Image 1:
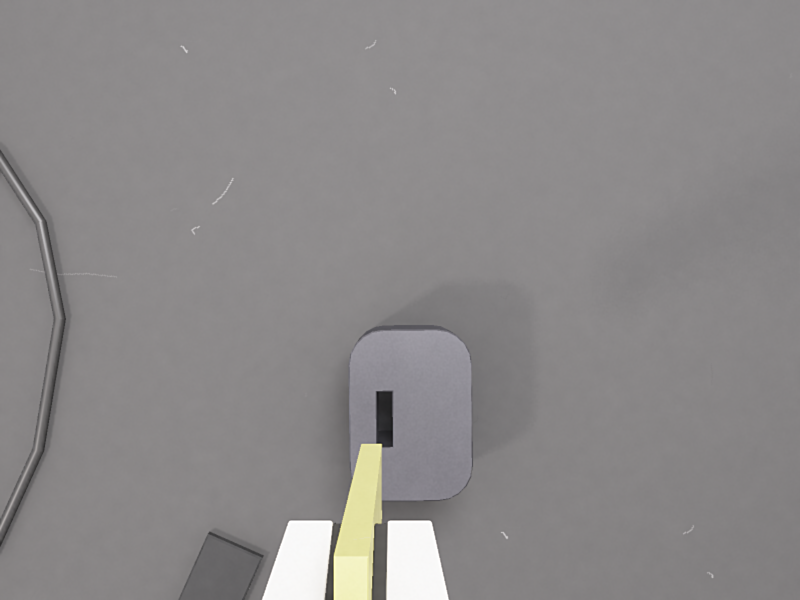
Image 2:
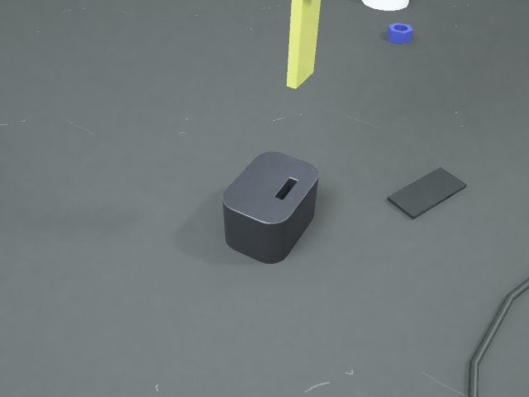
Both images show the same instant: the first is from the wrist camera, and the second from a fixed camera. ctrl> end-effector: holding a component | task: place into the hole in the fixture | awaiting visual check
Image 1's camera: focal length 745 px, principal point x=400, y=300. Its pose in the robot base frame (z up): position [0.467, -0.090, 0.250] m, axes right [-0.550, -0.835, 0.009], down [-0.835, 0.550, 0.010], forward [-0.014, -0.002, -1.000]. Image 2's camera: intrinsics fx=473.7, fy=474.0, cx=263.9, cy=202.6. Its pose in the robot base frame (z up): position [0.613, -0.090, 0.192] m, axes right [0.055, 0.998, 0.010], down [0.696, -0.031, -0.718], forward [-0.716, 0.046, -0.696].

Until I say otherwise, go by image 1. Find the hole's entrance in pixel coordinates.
x=384, y=419

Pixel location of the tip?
x=371, y=481

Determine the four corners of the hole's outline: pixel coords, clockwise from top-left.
x=376, y=391, x=392, y=391, x=393, y=447, x=377, y=447

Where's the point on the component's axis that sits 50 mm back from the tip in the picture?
x=358, y=569

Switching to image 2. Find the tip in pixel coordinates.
x=300, y=79

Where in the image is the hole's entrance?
x=286, y=188

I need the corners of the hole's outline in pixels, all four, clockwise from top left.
x=289, y=177, x=297, y=180, x=282, y=199, x=274, y=196

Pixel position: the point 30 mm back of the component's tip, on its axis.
x=306, y=7

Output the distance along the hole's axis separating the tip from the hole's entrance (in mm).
60.4 mm

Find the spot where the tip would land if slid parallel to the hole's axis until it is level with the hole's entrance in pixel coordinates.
x=292, y=186

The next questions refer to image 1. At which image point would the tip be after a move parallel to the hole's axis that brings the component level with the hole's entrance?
x=377, y=429

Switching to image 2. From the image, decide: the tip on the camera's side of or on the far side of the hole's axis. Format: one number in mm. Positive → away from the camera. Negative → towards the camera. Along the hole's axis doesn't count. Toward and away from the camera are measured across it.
1.8

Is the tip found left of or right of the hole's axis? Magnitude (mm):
right, 3.2 mm

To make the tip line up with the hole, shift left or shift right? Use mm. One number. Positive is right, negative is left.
-3.2

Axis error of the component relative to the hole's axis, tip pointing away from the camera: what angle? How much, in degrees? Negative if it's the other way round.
0
